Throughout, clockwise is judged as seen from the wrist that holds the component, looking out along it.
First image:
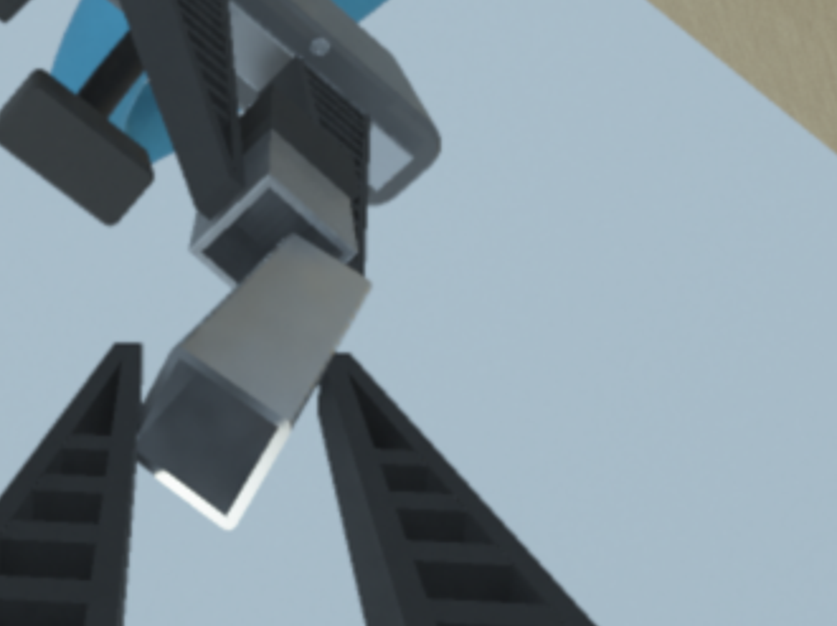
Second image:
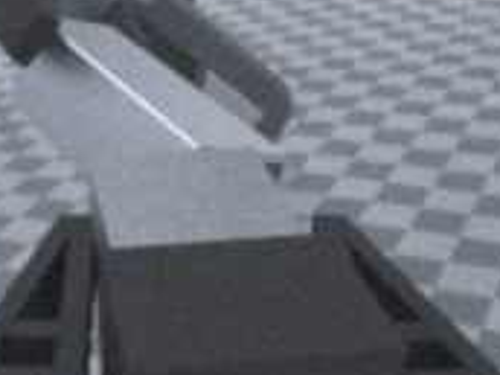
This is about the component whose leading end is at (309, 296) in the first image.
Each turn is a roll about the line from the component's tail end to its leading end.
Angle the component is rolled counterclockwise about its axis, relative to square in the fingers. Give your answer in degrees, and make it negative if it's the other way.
-25
